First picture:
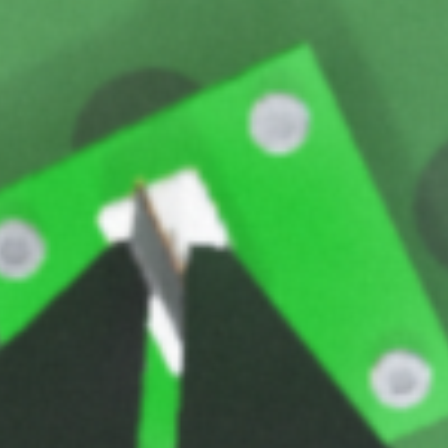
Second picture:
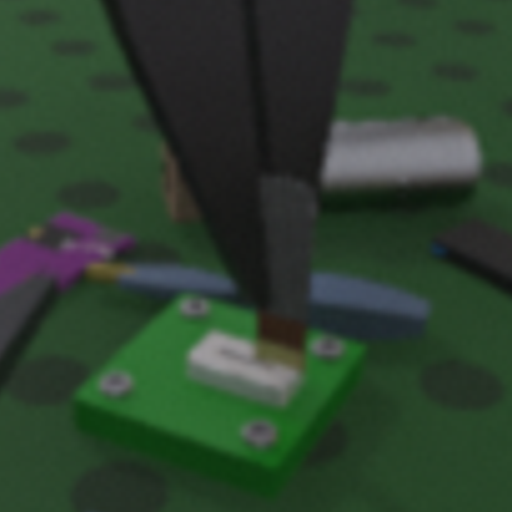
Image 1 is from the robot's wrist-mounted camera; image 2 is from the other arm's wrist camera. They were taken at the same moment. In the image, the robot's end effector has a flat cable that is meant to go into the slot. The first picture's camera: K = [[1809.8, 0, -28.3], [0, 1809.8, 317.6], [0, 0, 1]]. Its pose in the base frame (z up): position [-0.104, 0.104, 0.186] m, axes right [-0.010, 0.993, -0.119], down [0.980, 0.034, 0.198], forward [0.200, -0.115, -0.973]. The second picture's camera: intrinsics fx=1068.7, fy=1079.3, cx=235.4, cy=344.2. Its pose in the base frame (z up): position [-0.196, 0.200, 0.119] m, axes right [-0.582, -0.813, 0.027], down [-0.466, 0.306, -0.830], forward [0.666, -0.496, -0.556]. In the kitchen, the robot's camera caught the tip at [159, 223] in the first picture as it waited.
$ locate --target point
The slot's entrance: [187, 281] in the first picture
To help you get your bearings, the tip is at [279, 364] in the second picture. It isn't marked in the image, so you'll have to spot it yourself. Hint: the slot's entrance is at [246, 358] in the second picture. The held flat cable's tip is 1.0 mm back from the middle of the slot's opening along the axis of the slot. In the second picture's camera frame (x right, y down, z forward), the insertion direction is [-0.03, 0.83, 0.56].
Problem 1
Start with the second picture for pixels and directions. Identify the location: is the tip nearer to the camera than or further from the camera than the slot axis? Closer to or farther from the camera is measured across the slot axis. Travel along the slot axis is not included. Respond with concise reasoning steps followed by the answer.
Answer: Tip at [279, 364], slot at [246, 358]
Gap along the axis ≈ 1.0 mm
Pushed straight in, it lands at [279, 369]
Its miss has a component of 8.9 px nearer to the camera
Scale that way ≈ 3.26 px/mm
Offset = 8.9 / 3.26 = 2.7 mm
Answer: Nearer
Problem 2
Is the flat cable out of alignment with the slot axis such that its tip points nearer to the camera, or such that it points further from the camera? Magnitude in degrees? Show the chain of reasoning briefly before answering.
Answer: If it were straight, the flat cable would be seen about 55° from end-on
It's seen about 55° from end-on
Its back end leans 55 - 55 = 0°
Answer: 0°
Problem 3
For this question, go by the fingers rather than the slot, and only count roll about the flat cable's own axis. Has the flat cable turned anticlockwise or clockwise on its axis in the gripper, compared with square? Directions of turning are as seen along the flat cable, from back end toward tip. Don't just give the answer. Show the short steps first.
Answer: Across its tip, its midline runs from [255, 356] to [304, 372]
Square in the fingers, that would run from [264, 351] to [295, 378]
So it's rolled about 29° anticlockwise
Answer: Anticlockwise
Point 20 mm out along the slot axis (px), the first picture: [187, 322]
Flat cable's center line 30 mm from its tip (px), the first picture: [156, 280]
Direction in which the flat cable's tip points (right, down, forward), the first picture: [0.11, -0.20, 0.97]
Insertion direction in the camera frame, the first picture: [0.12, -0.20, 0.97]
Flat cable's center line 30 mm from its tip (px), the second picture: [287, 208]
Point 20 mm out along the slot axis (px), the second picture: [250, 259]
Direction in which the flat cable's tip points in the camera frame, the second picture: [-0.02, 0.83, 0.56]
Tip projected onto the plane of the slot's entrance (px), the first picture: [159, 221]
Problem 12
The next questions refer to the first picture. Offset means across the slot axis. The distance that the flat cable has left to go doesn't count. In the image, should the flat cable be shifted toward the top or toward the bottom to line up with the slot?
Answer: Toward the bottom
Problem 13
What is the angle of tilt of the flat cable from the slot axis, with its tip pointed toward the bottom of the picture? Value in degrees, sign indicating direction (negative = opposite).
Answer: 0
